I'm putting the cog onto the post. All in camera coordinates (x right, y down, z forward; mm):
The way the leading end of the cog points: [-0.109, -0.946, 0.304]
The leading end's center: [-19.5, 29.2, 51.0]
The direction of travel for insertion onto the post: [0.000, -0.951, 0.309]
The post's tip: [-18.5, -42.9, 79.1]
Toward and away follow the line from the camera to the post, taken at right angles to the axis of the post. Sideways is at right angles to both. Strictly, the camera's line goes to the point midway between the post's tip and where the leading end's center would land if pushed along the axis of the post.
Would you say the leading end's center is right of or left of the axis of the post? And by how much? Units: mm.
Left, 2.3 mm

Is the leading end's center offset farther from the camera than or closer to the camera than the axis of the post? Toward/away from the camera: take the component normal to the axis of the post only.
Closer

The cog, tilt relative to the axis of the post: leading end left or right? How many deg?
Left, 6°
